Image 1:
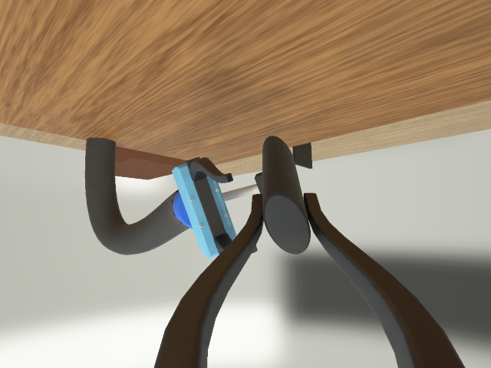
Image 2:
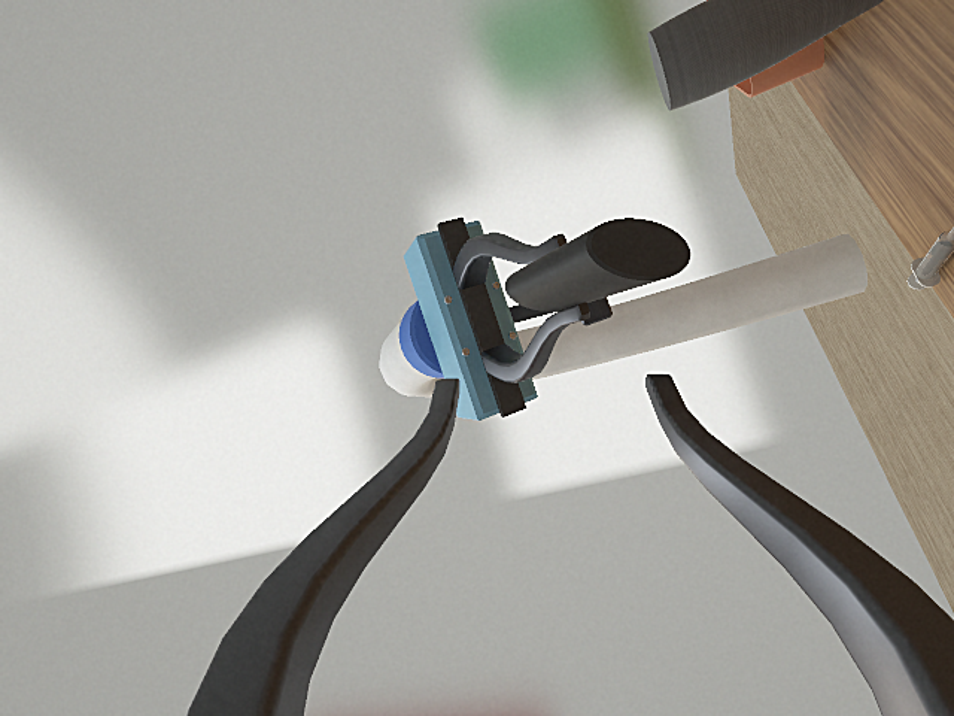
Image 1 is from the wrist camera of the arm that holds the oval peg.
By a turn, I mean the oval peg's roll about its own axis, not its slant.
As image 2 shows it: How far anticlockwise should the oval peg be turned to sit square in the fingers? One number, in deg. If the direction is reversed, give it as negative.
+18.3

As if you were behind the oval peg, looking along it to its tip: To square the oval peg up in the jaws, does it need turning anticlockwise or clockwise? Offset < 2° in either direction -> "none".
Clockwise

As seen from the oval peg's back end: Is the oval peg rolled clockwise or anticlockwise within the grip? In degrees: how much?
18.3° anticlockwise

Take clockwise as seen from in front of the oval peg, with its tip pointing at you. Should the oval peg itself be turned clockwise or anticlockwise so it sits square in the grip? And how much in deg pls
18.3° anticlockwise
